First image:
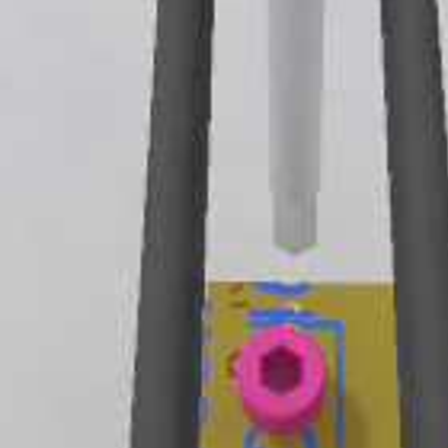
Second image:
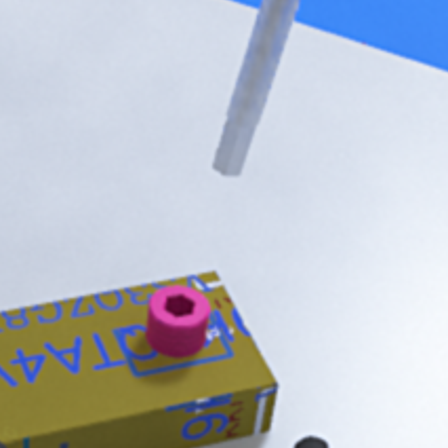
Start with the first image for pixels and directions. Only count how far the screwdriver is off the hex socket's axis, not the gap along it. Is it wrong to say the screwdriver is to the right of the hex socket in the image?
No
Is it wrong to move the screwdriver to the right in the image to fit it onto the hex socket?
Yes
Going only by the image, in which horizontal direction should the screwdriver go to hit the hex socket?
Leftward
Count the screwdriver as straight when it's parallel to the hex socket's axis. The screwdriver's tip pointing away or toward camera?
toward
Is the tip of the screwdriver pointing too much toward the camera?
Yes
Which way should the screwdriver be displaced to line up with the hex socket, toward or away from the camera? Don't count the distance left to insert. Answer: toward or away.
toward
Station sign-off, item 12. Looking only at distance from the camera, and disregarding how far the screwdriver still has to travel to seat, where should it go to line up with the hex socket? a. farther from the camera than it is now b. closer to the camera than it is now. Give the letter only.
b
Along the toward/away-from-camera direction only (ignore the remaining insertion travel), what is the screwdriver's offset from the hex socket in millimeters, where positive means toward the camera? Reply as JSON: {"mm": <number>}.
{"mm": -5}
